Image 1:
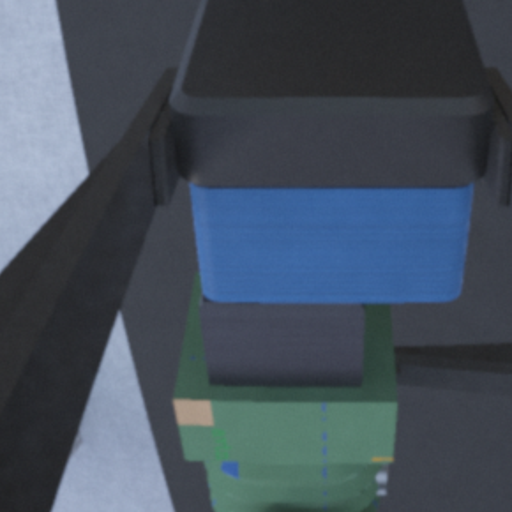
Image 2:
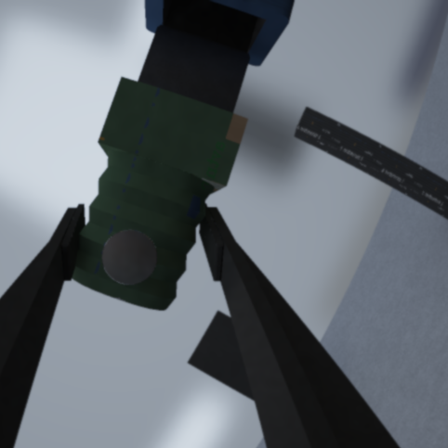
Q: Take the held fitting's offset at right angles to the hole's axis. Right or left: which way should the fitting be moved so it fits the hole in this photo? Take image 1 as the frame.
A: right
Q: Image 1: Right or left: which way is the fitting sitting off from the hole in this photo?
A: left
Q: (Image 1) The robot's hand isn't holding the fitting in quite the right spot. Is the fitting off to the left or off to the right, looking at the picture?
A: It's off to the left.
